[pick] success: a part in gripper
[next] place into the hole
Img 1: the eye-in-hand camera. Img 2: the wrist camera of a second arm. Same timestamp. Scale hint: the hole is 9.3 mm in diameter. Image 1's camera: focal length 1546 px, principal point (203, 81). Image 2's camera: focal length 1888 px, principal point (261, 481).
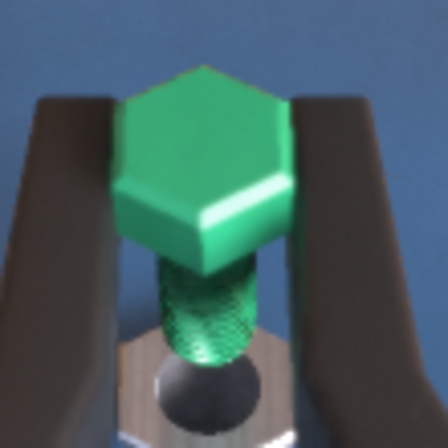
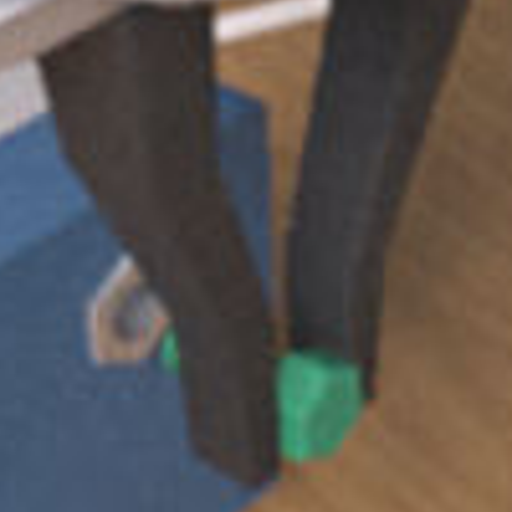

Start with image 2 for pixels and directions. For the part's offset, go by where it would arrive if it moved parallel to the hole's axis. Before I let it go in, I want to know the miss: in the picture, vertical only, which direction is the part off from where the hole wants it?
Down
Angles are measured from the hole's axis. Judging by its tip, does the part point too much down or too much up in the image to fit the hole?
down
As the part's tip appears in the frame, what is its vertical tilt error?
Tip tilted down
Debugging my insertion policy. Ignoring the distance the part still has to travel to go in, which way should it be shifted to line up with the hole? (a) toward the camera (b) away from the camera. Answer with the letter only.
a
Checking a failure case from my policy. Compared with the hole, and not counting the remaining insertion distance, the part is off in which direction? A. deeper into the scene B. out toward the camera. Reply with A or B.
A
